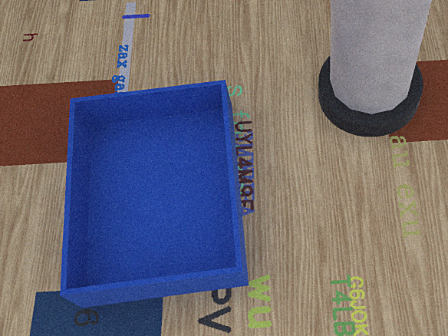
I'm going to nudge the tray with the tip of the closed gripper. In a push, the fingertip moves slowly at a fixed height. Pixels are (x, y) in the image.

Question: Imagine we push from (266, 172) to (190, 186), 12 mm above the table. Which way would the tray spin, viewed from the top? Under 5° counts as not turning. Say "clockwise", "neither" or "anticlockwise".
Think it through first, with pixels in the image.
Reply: In the image, it goes mostly left.
The center of mass is at (159, 192).
The push's line passes through the center of mass.
Pushing left, through the center of mass, slides it with almost no turn.
Answer: neither
